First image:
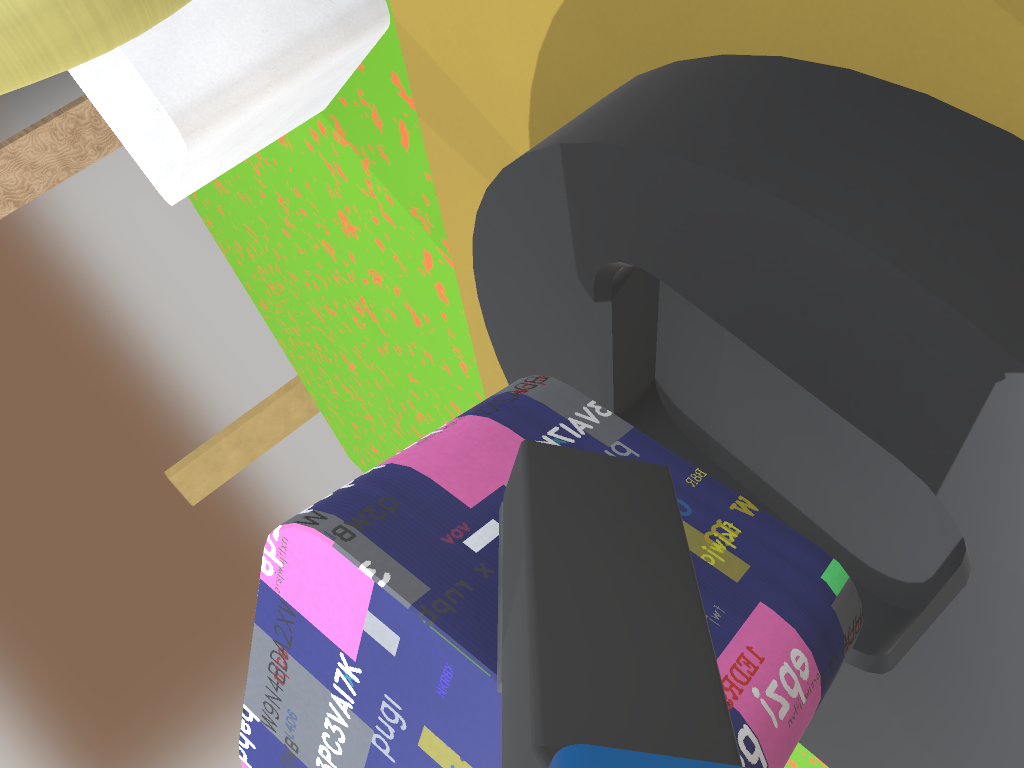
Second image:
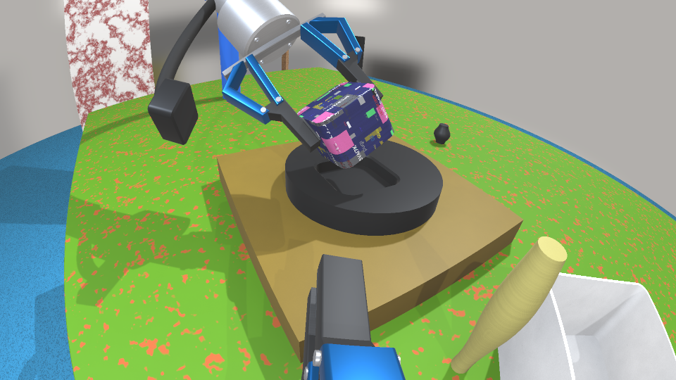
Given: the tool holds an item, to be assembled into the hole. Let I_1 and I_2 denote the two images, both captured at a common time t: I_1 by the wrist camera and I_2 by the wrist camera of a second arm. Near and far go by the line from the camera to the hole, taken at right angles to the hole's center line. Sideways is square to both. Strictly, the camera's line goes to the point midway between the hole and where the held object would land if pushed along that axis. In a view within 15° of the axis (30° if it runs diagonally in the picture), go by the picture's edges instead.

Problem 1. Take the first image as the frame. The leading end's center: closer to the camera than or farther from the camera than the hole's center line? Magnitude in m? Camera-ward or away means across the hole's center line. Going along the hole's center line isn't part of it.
Closer, 0.0036 m

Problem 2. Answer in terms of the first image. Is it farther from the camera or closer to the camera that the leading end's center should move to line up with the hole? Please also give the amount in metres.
Farther, 0.0036 m

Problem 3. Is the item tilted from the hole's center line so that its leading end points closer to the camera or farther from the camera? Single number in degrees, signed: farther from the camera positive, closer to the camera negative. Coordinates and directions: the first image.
30

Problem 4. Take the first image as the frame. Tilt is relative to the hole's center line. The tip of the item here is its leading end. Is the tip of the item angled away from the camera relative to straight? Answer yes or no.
yes

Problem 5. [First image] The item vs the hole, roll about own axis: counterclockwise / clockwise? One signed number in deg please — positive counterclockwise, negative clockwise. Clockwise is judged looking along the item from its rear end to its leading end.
0

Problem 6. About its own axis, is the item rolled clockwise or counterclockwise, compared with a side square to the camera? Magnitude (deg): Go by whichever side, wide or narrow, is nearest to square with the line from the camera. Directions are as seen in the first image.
Counterclockwise, 12 degrees
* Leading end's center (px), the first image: (620, 601)
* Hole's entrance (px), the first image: (743, 480)
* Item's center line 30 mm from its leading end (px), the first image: (499, 729)
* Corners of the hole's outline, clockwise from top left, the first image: (600, 243), (983, 535), (864, 681), (607, 449)
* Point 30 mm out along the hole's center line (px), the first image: (608, 604)
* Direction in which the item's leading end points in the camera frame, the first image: [0.59, -0.36, 0.72]
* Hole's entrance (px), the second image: (356, 171)
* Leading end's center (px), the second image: (355, 142)
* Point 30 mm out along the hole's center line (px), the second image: (360, 142)
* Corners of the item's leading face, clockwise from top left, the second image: (317, 153), (362, 120), (398, 131), (346, 171)
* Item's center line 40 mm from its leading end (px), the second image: (335, 105)
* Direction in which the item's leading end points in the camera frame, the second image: [0.45, 0.69, 0.57]
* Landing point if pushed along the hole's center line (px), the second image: (352, 171)
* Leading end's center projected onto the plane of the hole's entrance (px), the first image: (754, 478)

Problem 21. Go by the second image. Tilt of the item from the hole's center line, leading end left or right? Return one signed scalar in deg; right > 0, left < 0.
29
